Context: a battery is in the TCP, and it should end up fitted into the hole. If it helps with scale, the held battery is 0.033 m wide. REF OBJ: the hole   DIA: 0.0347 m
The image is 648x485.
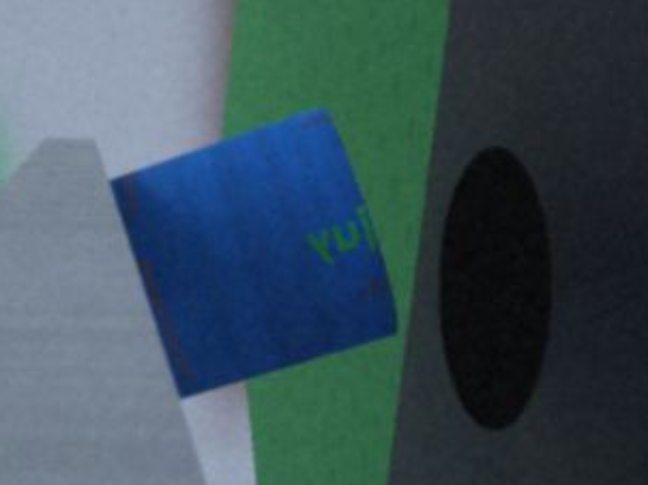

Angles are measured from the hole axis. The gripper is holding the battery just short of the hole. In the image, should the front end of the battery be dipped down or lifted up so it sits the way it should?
down

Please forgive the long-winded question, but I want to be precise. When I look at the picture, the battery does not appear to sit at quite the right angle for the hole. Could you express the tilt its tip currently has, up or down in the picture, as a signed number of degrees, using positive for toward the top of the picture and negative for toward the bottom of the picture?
+19.0°

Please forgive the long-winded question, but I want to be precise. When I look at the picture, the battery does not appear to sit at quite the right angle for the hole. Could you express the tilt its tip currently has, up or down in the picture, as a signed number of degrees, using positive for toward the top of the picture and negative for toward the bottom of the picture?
+19.0°

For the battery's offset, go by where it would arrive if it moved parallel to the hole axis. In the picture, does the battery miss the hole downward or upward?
It misses upward in the picture.

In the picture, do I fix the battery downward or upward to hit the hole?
Fix it downward in the picture.

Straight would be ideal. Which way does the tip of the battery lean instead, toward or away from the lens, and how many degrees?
Toward the lens, 9.6°

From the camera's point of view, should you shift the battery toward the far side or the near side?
The near side
